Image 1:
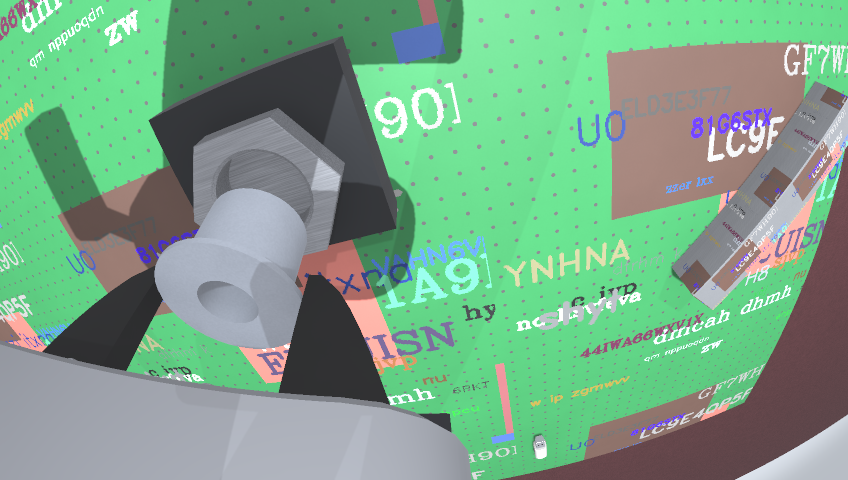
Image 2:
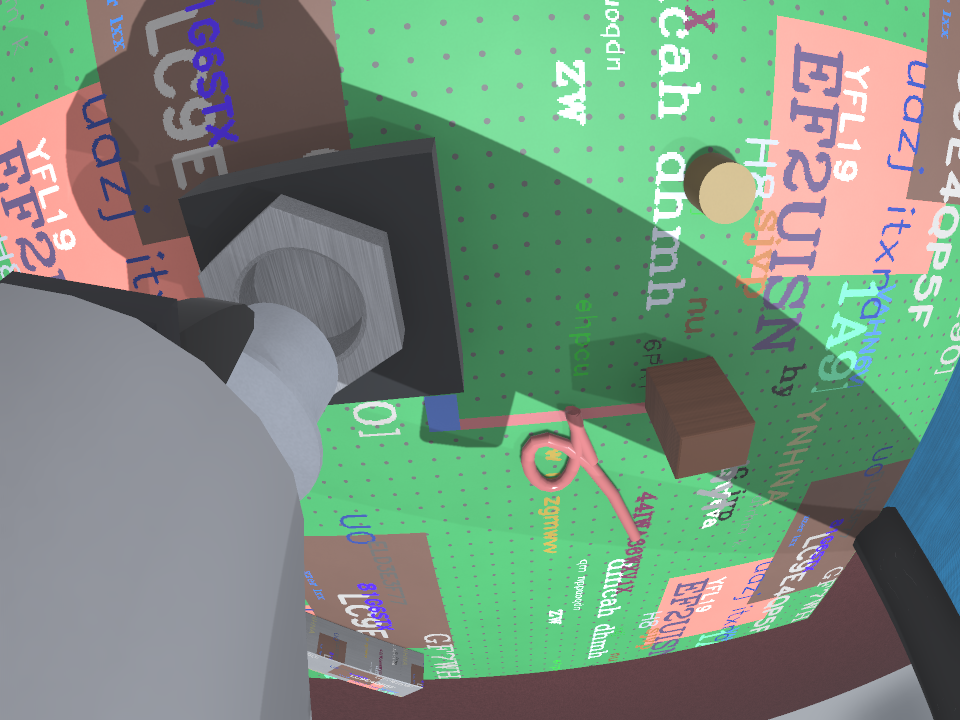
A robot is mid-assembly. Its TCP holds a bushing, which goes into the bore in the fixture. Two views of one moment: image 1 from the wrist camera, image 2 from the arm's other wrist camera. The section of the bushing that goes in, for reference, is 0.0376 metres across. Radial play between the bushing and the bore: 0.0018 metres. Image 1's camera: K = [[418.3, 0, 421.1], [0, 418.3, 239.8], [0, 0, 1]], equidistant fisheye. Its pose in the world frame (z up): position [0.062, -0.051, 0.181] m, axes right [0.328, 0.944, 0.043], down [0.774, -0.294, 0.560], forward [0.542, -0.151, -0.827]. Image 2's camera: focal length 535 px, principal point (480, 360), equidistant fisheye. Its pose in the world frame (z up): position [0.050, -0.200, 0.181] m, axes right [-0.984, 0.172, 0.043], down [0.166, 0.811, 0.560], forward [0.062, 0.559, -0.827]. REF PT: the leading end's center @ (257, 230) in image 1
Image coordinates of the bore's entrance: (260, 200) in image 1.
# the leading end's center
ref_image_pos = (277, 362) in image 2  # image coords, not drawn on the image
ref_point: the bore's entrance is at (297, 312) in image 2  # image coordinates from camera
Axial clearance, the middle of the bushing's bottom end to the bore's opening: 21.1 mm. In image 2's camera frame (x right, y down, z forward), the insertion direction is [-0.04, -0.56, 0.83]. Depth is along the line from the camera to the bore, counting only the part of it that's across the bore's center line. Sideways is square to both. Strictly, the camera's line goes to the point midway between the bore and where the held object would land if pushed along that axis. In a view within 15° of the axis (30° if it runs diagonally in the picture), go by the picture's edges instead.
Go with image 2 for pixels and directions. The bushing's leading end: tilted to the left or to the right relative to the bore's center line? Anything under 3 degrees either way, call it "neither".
Right
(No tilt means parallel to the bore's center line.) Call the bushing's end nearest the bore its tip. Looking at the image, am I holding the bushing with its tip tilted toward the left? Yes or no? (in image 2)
No
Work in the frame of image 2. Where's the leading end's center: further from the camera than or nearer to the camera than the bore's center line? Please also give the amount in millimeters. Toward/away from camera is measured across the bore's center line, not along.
Further, 4.7 mm
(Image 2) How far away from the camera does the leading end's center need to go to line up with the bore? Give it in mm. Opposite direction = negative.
-4.7
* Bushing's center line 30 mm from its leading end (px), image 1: (230, 294)
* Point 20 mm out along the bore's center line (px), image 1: (245, 226)
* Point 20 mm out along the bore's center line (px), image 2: (281, 347)
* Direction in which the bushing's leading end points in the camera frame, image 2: [0.10, -0.49, 0.87]
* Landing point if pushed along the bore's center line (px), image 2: (294, 325)
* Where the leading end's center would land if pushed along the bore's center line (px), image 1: (271, 202)
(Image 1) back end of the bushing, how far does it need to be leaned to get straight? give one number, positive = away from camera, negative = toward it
-9°
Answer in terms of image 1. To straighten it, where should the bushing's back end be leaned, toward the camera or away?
It should be leaned toward the camera.
